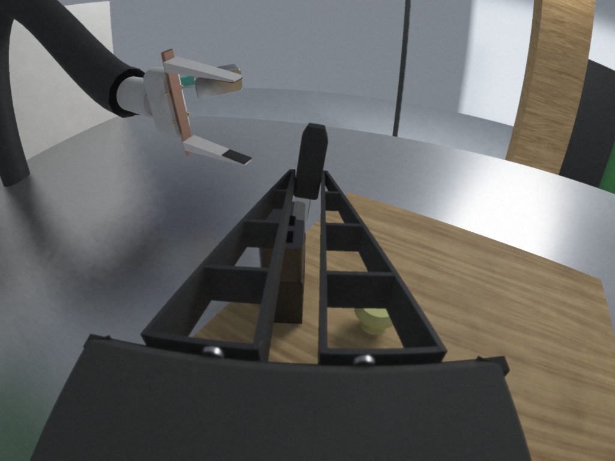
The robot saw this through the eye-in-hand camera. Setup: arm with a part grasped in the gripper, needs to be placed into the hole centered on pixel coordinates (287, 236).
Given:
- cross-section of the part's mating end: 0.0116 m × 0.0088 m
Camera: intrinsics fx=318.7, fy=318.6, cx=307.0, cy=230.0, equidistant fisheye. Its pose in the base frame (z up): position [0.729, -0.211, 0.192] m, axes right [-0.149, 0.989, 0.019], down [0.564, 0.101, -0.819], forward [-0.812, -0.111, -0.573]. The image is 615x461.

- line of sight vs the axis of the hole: 53.9 deg
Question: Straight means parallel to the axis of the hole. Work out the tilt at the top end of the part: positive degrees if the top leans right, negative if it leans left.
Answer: +7.7°
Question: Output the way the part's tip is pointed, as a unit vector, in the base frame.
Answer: [0.09, -0.12, -0.99]
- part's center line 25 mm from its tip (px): (308, 176)
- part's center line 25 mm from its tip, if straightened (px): (302, 177)
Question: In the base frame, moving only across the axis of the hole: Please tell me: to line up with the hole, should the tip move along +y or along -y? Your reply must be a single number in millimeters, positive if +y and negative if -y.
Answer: -9
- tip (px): (302, 215)
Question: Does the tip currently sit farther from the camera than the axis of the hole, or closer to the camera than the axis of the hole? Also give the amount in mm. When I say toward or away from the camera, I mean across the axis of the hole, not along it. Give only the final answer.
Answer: 1 mm closer
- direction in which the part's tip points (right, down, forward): [-0.15, 0.85, 0.50]
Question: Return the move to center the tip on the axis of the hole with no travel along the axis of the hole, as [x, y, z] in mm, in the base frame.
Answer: [0.4, -9.2, 0.0]
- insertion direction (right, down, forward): [-0.02, 0.82, 0.57]
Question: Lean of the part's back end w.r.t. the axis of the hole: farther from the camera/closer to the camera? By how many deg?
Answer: 4.1 deg farther
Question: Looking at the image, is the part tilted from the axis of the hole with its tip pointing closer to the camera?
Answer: yes
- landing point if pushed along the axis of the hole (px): (301, 237)
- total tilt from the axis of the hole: 8.7 deg
